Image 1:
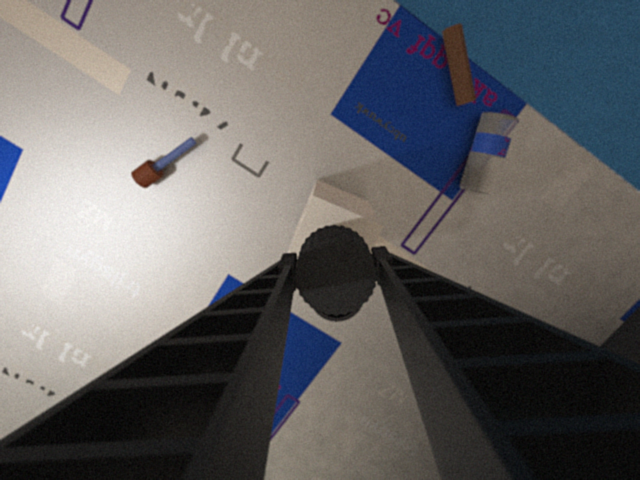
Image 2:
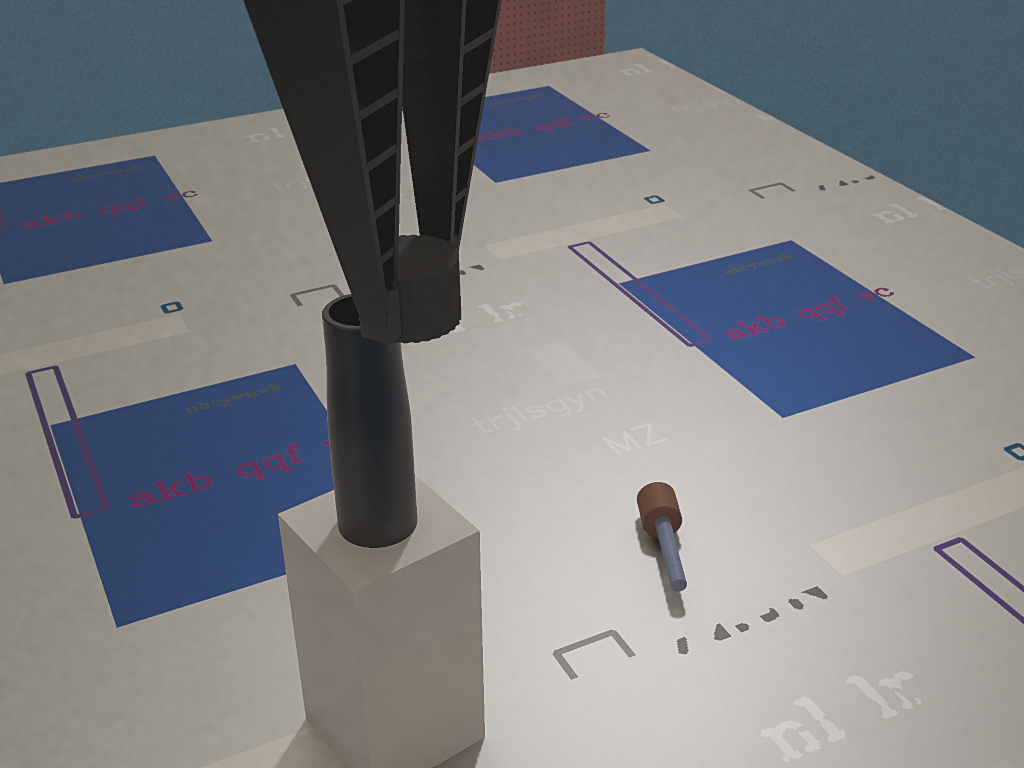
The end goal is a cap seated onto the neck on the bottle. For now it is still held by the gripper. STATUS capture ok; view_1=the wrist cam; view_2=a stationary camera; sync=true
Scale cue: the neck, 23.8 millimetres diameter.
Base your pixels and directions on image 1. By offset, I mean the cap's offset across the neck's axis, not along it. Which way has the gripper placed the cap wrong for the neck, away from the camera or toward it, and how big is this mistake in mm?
Toward the camera, 18.3 mm.
